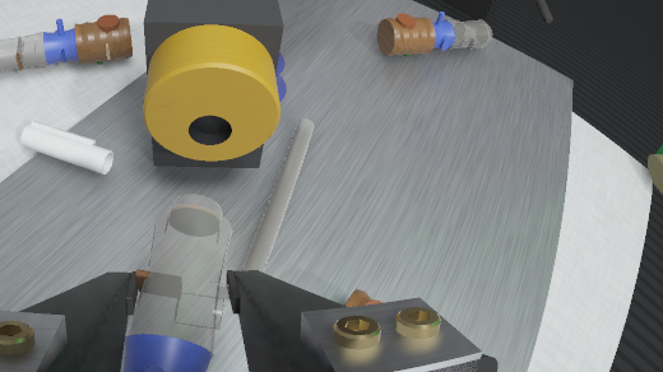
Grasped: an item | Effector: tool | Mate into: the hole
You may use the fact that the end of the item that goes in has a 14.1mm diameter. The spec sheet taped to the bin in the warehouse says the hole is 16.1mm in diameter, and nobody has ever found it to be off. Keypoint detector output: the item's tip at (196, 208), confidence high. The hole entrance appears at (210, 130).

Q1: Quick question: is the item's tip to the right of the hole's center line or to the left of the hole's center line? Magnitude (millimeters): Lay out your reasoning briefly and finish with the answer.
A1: Tip at (196, 208), hole at (210, 130)
Gap along the axis ≈ 47.6 mm
Pushed straight in, it lands at (199, 90)
Its miss has a component of 11.1 px left
Scale that way ≈ 2.83 px/mm
Offset = 11.1 / 2.83 = 3.9 mm
Final answer: 3.9 mm left
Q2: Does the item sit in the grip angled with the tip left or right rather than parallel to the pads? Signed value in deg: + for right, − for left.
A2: +11
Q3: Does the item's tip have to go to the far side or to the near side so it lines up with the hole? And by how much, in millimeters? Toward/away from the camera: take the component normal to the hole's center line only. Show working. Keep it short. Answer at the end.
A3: Tip at (196, 208), hole at (210, 130)
Gap along the axis ≈ 47.6 mm
Pushed straight in, it lands at (199, 90)
Its miss has a component of 40.6 px to the near side
Scale that way ≈ 2.02 px/mm
Offset = 40.6 / 2.02 = 20.1 mm
Final answer: 20.1 mm to the far side
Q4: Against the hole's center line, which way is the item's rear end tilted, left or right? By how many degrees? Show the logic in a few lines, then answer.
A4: Tip at (196, 208)
30 mm back along its center line: (176, 310)
If it were straight, that would be at (194, 312)
The difference has a component of 18.4 px left
At about 4.25 px/mm, that's 18.4 / 4.25 = 4.3 mm
Its rear end leans asin(4.3 / 30) = 8° that way, so its tip points right
Final answer: 8° left
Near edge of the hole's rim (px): (210, 115)
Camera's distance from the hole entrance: 17.3 cm
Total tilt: 8°
